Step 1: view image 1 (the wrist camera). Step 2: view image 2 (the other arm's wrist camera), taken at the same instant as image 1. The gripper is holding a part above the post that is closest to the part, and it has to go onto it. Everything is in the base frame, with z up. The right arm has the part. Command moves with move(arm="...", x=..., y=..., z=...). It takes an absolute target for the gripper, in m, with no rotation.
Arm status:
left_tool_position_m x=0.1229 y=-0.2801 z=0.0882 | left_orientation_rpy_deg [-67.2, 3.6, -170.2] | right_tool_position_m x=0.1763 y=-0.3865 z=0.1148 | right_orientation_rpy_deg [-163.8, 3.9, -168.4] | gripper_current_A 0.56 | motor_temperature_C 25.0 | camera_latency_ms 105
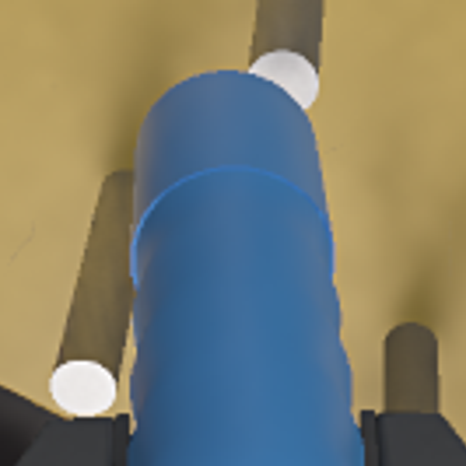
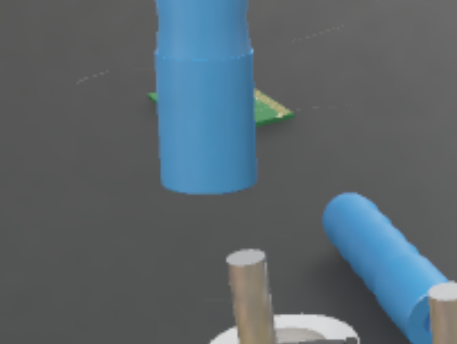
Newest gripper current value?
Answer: 0.56 A
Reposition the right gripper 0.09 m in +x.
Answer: move(arm="right", x=0.2663, y=-0.3865, z=0.1148)
